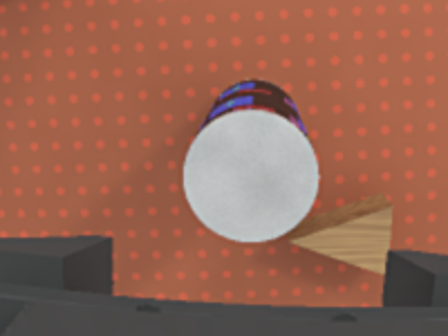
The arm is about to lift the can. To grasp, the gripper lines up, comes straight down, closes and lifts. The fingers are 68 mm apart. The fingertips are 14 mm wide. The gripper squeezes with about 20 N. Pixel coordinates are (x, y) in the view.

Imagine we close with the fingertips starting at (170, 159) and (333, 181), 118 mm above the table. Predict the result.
It's held firmly, and lifts cleanly.
